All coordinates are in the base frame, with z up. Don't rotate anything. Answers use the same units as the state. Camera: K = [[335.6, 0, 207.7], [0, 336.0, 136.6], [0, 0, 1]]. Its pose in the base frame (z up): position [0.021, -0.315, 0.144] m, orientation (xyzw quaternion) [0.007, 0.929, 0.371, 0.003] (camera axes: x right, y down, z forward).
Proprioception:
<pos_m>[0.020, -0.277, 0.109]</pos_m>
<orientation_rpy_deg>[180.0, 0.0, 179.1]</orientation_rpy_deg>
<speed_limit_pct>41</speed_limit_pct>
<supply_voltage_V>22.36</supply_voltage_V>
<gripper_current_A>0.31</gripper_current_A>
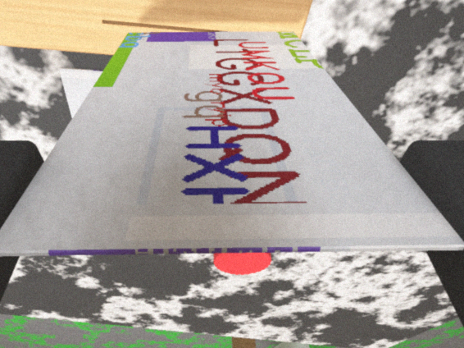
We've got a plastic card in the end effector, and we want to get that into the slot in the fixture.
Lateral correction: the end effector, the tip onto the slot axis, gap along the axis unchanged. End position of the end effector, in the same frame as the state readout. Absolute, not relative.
[0.030, -0.276, 0.109]

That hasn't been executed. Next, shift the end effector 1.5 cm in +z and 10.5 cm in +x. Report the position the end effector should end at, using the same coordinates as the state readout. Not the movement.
[0.125, -0.277, 0.124]
